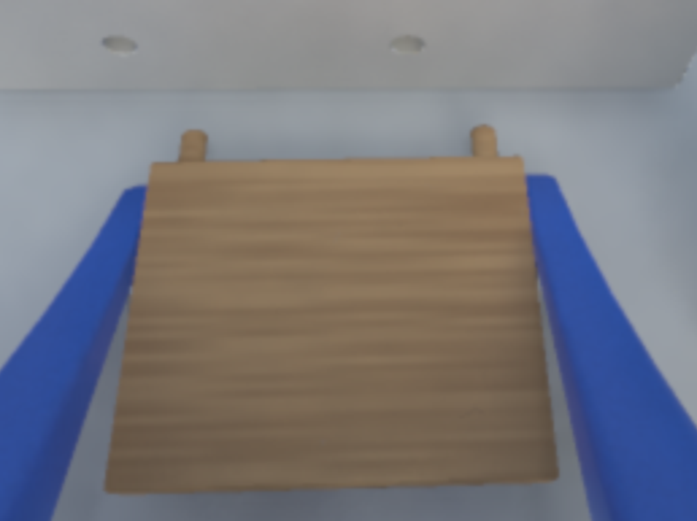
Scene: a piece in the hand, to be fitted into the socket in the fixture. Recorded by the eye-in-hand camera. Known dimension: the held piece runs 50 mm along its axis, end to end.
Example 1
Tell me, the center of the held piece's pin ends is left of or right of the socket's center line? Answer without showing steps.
right
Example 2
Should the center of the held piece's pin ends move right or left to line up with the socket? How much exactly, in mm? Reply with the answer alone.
13.1 mm left
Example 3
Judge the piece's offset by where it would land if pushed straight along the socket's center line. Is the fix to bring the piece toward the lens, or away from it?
Toward the lens, 6.3 mm.
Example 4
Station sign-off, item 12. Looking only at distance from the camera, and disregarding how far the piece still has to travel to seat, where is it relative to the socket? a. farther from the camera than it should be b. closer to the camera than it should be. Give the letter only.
a
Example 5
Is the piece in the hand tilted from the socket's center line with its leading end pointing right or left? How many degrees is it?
1° left
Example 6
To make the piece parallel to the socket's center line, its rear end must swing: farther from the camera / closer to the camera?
closer
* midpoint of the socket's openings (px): [264, 45]
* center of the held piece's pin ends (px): [339, 130]
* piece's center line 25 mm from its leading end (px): [337, 288]
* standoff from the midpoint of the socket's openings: 11.4 mm
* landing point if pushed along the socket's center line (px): [341, 69]
